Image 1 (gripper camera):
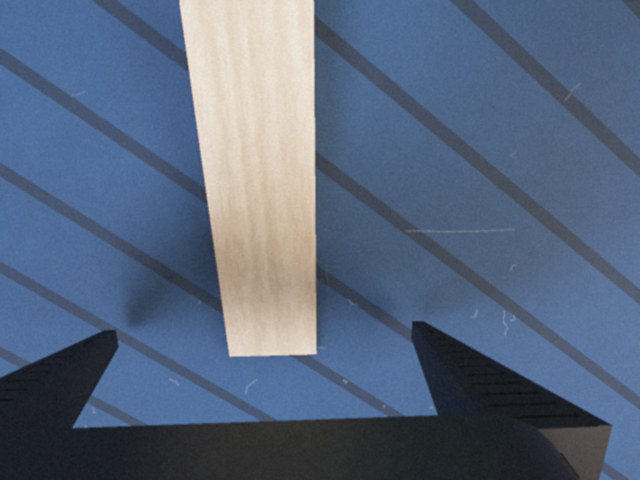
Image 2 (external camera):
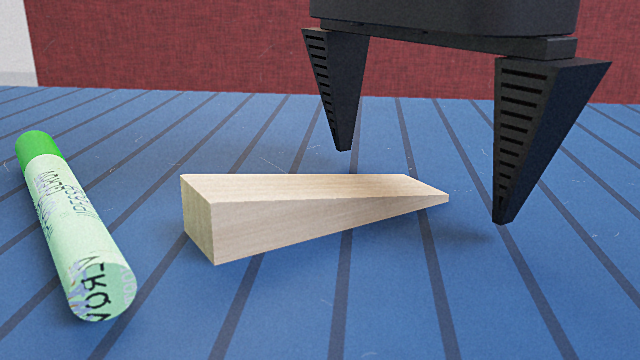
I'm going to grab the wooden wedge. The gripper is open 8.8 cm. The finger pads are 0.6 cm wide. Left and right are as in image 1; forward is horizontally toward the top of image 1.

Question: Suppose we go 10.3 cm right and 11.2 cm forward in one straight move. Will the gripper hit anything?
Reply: Yes
